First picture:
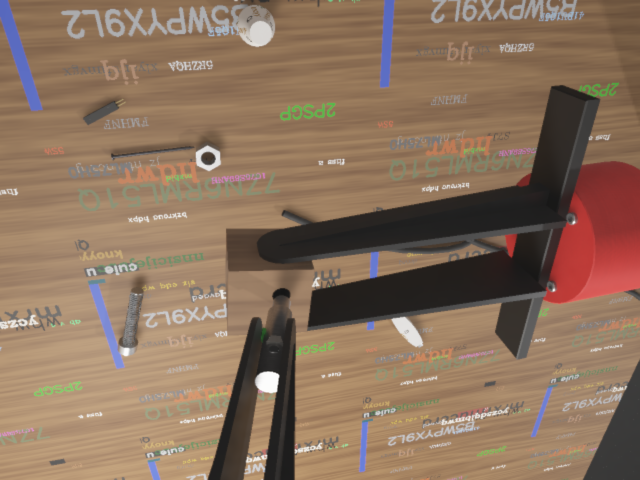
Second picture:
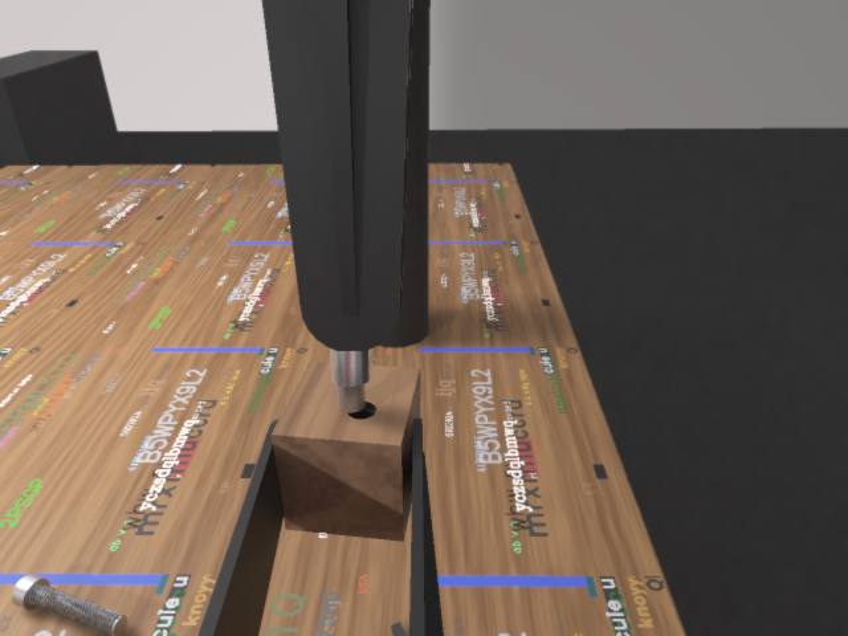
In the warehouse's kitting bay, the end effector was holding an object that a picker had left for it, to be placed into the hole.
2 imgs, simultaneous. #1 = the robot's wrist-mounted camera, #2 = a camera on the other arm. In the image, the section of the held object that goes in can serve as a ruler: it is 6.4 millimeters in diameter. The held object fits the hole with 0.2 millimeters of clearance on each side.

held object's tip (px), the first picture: (282, 301)
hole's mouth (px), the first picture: (281, 295)
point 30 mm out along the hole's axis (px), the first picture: (293, 353)
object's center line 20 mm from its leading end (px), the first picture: (276, 340)
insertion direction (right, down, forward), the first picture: [-0.19, -0.51, 0.84]
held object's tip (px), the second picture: (351, 407)
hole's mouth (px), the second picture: (361, 410)
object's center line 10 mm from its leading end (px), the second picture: (350, 367)
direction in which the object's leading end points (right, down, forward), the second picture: [0.01, 0.96, 0.28]
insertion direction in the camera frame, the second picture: [0.01, 0.87, 0.49]
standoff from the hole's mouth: 0.8 mm
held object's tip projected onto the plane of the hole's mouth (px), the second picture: (352, 410)
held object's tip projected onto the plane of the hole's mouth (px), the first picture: (281, 300)

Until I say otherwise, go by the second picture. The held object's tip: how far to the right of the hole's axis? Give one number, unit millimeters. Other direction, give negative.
-2.3

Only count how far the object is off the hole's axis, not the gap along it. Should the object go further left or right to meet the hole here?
right

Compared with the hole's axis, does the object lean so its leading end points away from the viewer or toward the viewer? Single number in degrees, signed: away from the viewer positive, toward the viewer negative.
-13

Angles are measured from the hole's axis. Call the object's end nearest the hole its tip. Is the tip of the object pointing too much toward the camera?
Yes

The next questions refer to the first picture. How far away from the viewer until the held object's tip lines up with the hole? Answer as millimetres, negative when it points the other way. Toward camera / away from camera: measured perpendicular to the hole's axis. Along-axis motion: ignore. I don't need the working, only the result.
-2.3

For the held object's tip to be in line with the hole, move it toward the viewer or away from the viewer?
toward
